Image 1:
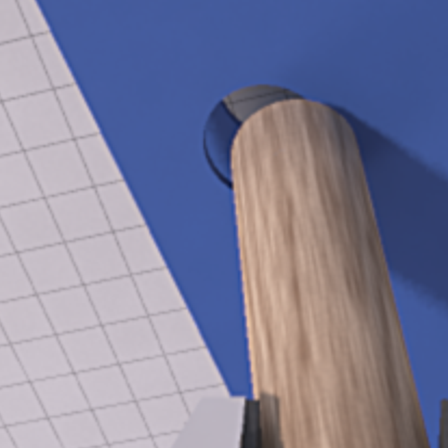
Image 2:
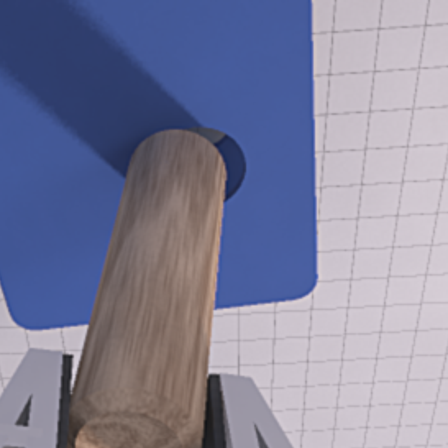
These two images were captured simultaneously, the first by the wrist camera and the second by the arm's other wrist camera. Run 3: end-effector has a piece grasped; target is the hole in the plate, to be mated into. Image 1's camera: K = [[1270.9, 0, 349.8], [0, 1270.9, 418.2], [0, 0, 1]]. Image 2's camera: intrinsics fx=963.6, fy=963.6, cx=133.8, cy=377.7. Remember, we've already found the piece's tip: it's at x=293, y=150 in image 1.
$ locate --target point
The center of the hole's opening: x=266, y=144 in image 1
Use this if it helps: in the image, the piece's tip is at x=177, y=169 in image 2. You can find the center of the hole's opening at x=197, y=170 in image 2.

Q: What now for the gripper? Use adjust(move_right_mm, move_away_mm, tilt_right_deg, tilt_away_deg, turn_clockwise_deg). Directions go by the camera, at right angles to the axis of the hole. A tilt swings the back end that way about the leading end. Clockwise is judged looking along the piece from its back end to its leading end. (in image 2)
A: adjust(3.6, 1.3, 6, 6, 0)
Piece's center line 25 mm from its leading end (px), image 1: x=311, y=253
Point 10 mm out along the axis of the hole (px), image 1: x=261, y=179
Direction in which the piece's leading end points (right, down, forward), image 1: [-0.12, -0.67, 0.73]
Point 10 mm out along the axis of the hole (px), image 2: x=200, y=201
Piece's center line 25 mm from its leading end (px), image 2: x=165, y=242
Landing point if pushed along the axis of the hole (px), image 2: x=177, y=166
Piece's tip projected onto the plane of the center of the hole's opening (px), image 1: x=294, y=146
